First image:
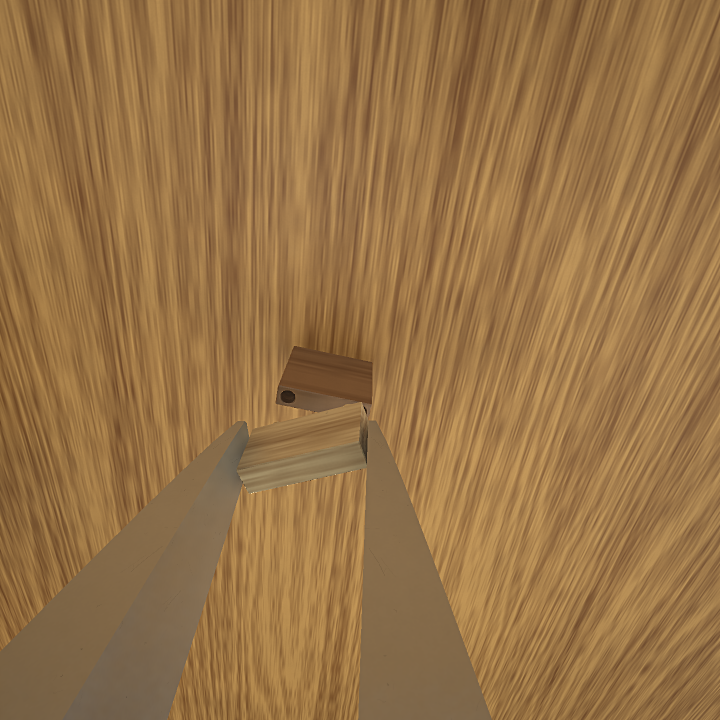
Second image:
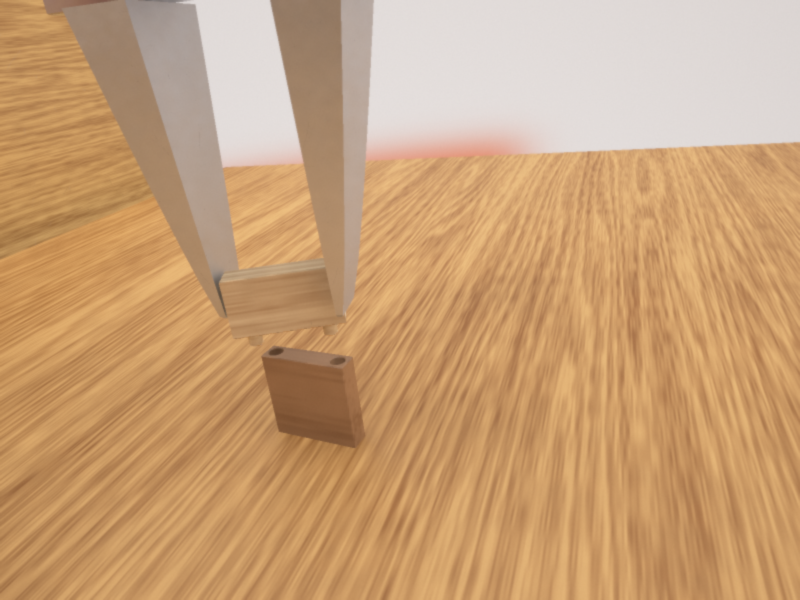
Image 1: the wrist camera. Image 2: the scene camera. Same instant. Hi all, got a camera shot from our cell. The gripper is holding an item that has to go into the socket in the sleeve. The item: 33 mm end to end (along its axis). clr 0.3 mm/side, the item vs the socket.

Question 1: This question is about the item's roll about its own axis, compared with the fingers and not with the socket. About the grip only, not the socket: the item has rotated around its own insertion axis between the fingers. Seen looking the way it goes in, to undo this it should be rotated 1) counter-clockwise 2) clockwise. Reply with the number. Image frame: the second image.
2

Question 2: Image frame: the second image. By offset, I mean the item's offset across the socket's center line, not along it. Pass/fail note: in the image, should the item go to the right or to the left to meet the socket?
To the right

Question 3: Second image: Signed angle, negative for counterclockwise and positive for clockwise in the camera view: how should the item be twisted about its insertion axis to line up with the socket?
30°

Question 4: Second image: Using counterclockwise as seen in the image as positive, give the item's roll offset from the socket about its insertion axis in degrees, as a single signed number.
30

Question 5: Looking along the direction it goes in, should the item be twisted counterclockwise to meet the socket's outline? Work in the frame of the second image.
No.
